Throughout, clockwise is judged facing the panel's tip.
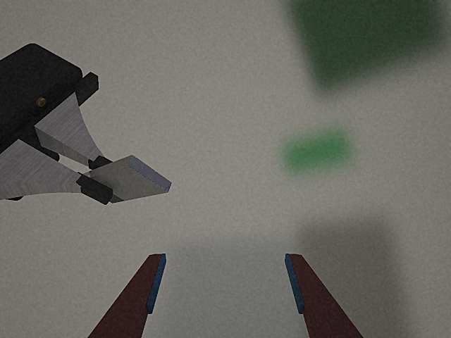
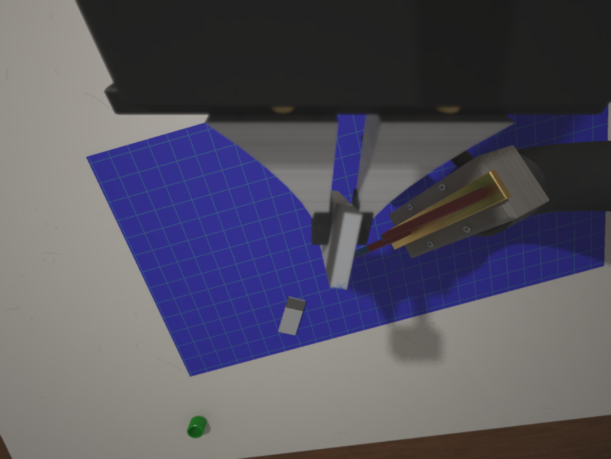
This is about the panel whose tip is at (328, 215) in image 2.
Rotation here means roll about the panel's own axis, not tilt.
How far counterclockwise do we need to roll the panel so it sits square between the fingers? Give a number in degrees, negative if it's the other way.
-9
